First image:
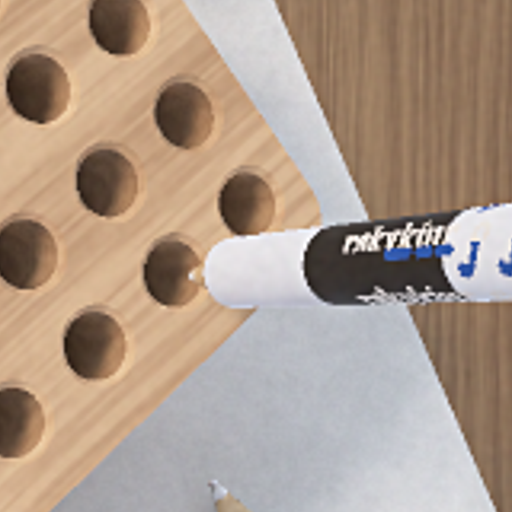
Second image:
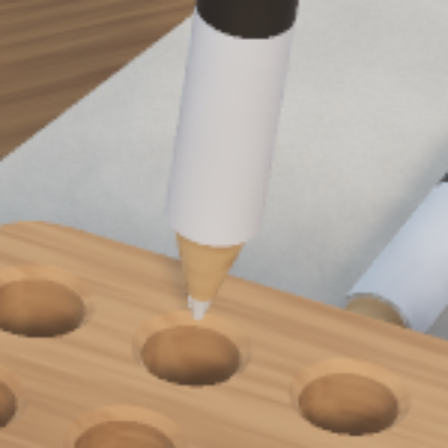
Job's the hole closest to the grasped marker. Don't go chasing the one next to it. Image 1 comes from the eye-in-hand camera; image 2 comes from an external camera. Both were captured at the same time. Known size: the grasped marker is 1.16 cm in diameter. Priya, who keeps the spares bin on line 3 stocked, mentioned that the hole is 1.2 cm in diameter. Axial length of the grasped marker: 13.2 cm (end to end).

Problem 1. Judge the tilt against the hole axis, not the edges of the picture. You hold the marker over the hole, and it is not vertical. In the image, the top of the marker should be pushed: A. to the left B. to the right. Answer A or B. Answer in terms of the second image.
A

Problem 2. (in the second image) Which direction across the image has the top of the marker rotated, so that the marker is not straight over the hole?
Right

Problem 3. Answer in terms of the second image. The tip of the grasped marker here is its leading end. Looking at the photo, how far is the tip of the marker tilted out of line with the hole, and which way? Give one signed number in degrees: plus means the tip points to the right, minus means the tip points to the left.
-3°

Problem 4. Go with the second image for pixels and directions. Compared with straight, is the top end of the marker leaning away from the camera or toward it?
Toward

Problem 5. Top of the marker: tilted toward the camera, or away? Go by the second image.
Toward

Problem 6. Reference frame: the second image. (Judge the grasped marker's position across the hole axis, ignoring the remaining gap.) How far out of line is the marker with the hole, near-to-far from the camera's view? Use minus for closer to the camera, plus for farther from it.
+1 mm

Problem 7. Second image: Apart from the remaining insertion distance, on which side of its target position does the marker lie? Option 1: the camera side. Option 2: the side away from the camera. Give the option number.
2
